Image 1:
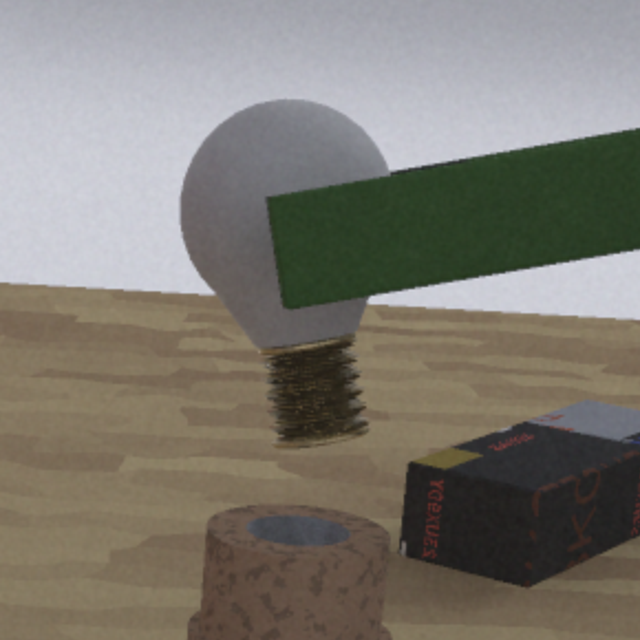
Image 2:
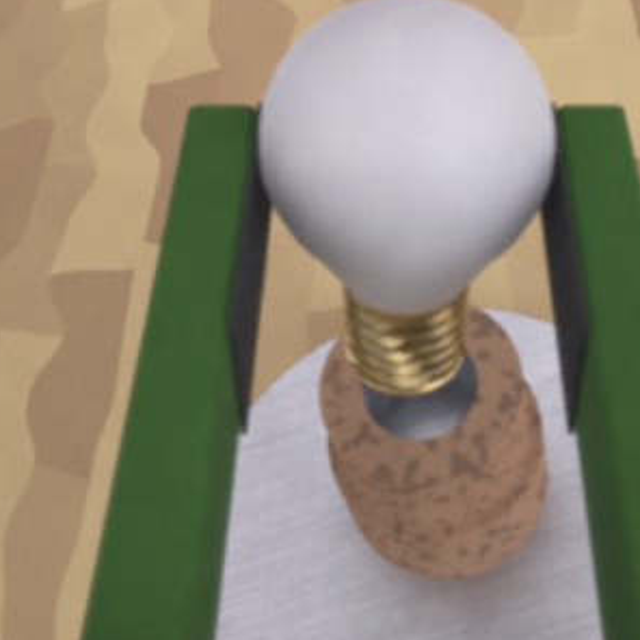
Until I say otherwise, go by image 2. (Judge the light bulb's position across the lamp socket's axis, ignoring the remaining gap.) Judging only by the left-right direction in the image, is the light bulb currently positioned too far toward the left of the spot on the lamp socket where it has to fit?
Yes
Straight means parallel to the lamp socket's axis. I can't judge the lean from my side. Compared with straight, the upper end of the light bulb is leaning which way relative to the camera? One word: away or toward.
away
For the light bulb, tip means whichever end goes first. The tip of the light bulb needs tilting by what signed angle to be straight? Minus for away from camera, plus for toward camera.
-11°
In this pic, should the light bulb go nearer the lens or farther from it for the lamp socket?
Farther
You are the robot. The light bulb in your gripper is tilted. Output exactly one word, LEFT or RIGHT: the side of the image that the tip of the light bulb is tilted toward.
LEFT
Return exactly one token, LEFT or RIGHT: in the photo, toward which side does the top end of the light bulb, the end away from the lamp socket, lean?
RIGHT
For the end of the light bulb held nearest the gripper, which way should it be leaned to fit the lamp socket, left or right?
left
